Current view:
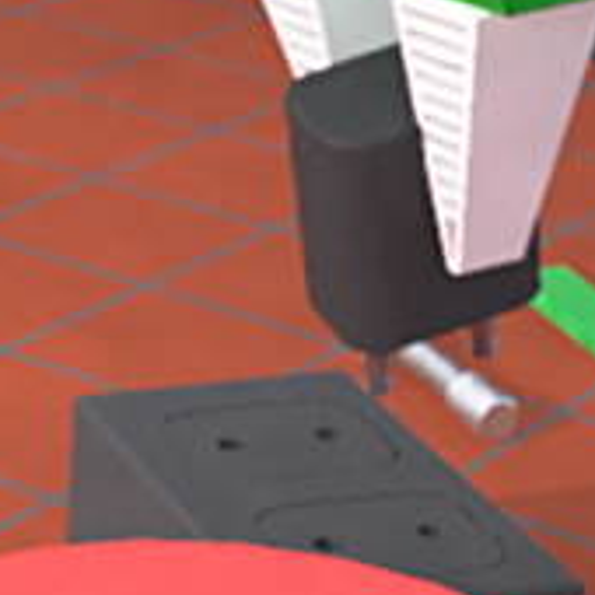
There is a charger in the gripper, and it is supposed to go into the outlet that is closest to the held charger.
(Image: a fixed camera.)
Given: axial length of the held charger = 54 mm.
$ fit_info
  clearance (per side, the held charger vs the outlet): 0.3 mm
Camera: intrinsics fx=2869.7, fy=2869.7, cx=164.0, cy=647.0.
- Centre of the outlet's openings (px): (379, 537)
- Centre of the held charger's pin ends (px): (431, 372)
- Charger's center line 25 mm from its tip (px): (419, 242)
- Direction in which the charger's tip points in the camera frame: [0.13, 0.75, 0.65]
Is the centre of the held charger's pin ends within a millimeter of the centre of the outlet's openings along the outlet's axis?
No
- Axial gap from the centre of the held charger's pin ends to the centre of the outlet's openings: 29 mm
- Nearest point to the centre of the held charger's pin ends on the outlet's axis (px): (396, 376)
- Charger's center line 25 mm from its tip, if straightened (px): (447, 225)
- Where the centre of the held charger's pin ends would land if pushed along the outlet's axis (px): (413, 532)
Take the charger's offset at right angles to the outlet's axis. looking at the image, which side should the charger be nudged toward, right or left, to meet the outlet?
left
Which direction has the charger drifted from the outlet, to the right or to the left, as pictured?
It has drifted to the right.
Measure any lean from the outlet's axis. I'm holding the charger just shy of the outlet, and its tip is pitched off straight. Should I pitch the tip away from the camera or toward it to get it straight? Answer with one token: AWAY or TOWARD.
TOWARD
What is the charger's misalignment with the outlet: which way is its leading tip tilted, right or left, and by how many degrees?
Right, 9 degrees
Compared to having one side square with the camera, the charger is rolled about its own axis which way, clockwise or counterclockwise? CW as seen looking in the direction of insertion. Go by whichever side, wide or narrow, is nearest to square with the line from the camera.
Counterclockwise
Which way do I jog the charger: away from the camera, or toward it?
toward
